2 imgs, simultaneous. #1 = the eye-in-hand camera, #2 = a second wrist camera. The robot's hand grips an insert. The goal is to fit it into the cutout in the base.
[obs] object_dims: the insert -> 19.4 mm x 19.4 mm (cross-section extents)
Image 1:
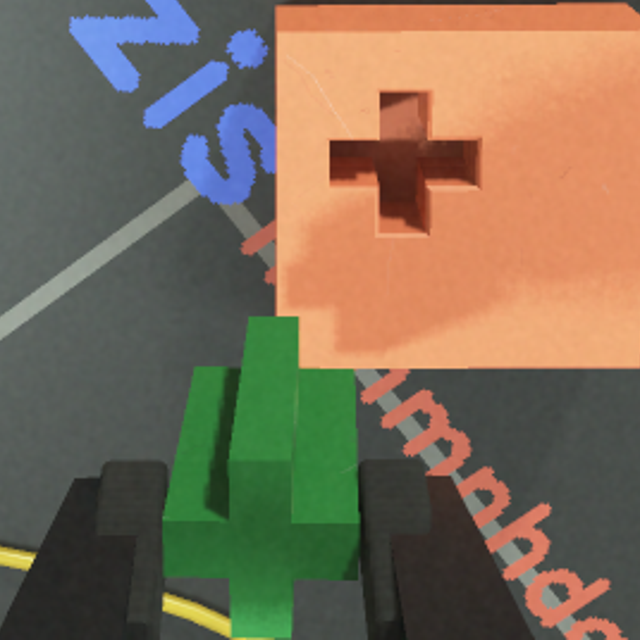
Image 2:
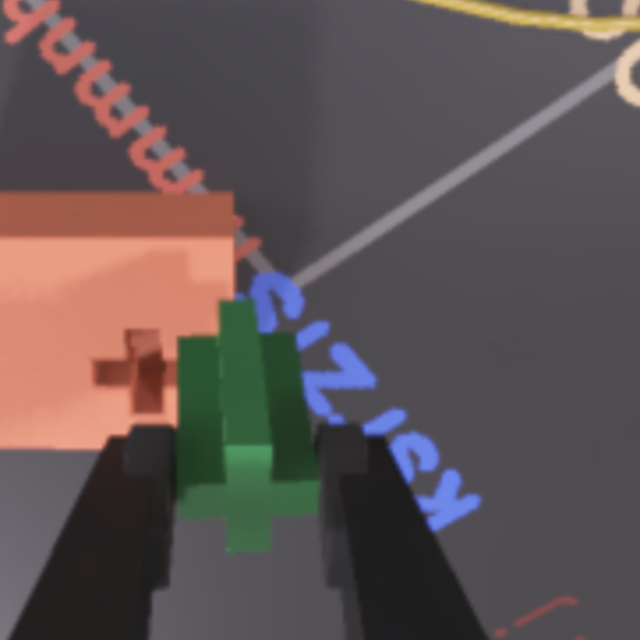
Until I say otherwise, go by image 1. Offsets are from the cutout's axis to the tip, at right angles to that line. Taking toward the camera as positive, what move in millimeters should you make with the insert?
18.9 mm
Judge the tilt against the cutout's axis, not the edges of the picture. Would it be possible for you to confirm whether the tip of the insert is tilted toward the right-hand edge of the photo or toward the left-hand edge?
It is tilted toward the right-hand edge.
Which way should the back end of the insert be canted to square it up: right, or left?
It should be canted right.
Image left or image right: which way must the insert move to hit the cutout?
Image right
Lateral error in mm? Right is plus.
-20.4 mm
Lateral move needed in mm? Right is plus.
20.4 mm
